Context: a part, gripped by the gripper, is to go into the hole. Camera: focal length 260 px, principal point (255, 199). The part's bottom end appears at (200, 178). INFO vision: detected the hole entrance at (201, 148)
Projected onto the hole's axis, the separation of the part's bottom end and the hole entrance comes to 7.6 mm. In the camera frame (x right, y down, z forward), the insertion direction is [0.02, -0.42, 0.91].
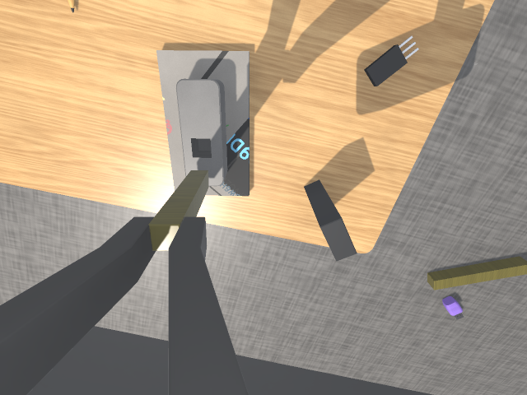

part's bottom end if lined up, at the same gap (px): (199, 150)
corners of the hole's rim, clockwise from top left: (190, 138), (210, 138), (211, 157), (192, 157)
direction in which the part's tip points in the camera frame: [-0.04, -0.35, 0.94]
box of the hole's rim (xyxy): [190, 138, 211, 157]
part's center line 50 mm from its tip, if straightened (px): (182, 206)
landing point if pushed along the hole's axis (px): (202, 175)

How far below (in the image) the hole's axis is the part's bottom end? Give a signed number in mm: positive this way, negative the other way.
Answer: +22.1
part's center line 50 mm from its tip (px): (187, 201)

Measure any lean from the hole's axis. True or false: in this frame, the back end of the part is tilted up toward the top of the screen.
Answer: True

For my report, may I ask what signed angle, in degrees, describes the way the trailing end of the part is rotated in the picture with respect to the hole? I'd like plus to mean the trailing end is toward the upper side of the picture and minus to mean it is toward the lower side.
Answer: +4°

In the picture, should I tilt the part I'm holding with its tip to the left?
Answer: No

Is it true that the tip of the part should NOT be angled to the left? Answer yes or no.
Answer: yes
